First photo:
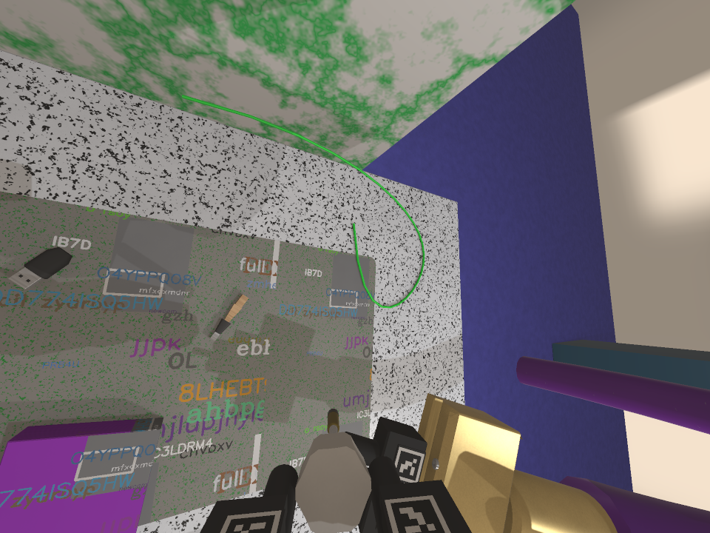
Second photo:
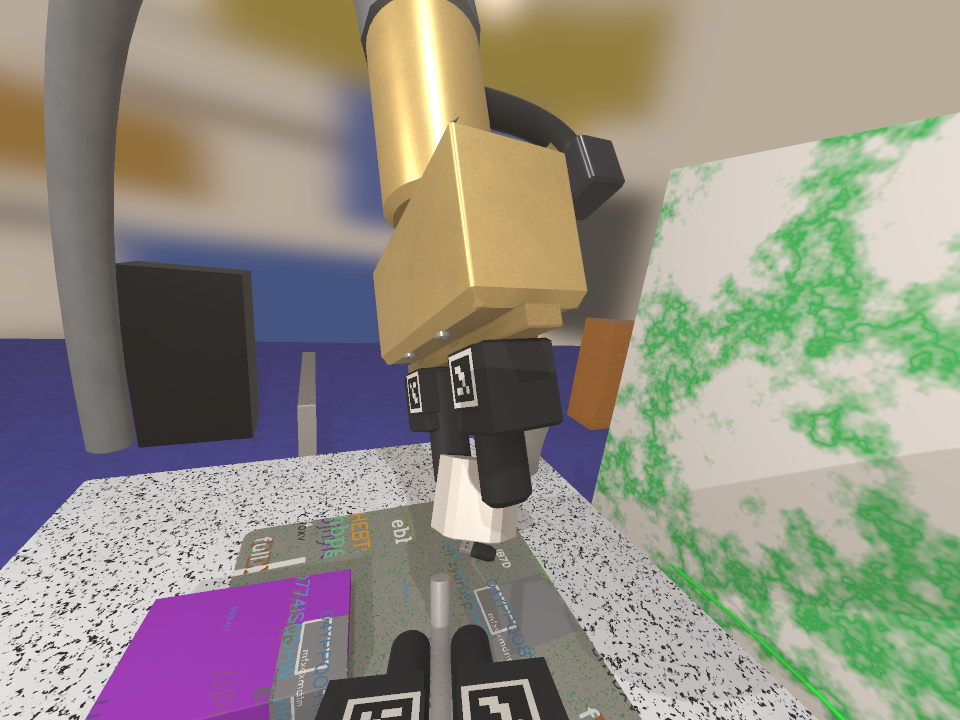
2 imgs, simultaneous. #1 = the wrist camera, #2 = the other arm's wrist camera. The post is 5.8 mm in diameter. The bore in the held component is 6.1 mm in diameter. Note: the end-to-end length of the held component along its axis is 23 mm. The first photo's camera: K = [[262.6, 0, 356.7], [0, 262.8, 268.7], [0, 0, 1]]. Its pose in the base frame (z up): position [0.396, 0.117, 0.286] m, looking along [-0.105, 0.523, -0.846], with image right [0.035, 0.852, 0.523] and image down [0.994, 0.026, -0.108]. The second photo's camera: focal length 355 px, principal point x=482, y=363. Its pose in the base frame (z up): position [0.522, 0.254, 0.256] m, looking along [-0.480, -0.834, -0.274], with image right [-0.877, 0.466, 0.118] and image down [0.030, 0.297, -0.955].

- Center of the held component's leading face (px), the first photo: x=333, y=465
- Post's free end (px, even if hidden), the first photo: x=334, y=480
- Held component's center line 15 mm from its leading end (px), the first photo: x=333, y=479
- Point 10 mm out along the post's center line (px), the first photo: x=334, y=493
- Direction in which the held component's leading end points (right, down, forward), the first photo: [-0.10, 0.33, 0.94]
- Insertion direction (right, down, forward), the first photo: [-0.10, 0.19, 0.98]
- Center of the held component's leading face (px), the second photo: x=473, y=531
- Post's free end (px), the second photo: x=440, y=577
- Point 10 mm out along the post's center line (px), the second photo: x=440, y=542
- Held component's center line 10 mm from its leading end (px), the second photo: x=476, y=498
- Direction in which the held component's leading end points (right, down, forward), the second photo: [-0.11, 0.97, -0.22]
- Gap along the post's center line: 11.4 mm
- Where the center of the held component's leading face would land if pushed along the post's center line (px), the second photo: x=473, y=568
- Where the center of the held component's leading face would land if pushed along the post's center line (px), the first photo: x=333, y=453

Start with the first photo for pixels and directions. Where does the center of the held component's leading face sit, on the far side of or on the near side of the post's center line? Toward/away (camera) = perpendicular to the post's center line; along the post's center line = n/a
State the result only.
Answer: Near side

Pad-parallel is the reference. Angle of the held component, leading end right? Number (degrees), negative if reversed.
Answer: -1

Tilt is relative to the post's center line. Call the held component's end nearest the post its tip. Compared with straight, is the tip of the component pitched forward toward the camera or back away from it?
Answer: The tip is pitched back away from the camera.

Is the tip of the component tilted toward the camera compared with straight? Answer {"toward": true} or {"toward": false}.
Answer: {"toward": false}
